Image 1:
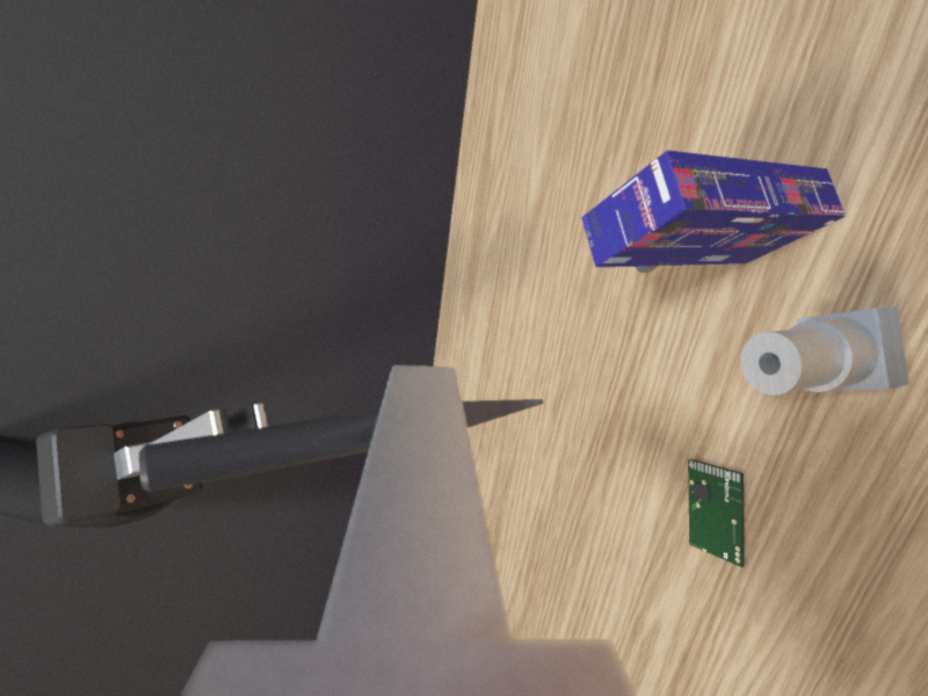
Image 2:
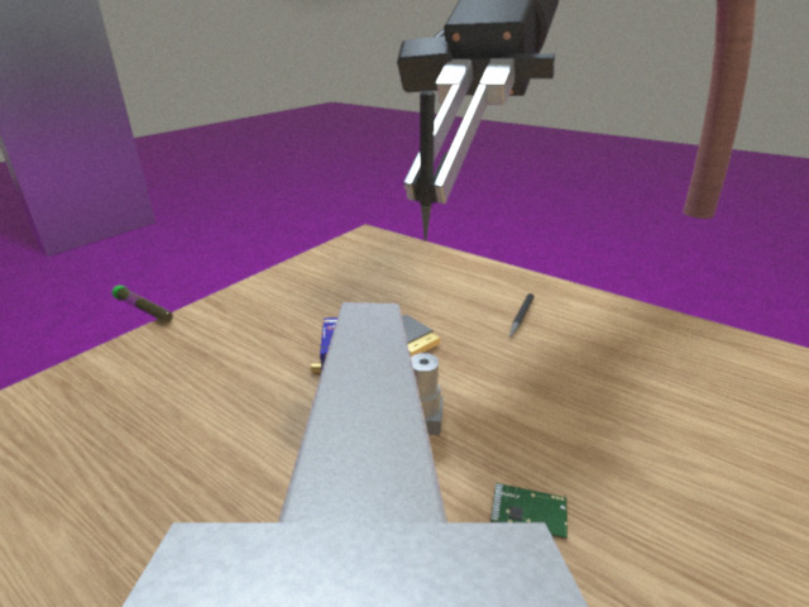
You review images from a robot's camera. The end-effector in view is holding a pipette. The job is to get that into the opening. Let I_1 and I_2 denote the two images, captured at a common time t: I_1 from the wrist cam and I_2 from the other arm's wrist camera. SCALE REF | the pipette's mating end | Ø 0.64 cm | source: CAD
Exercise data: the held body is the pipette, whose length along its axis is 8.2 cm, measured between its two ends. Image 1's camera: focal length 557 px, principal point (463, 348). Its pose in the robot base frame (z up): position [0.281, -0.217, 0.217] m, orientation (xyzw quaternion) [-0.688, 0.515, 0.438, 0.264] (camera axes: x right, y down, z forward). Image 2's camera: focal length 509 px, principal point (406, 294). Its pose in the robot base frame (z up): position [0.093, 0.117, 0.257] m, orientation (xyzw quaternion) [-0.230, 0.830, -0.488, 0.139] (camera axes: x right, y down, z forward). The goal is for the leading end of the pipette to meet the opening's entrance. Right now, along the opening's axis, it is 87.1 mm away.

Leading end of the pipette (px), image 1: (541, 401)
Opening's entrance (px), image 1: (769, 363)
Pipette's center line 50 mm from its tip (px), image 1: (331, 437)
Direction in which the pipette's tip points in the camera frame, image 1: [0.87, -0.09, 0.48]
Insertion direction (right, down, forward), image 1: [0.87, -0.09, 0.48]
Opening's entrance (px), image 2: (424, 361)
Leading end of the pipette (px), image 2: (425, 241)
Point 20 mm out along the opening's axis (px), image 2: (424, 336)
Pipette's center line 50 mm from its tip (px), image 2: (426, 155)
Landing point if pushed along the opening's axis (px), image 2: (424, 361)
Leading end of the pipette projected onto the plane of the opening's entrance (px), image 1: (769, 363)
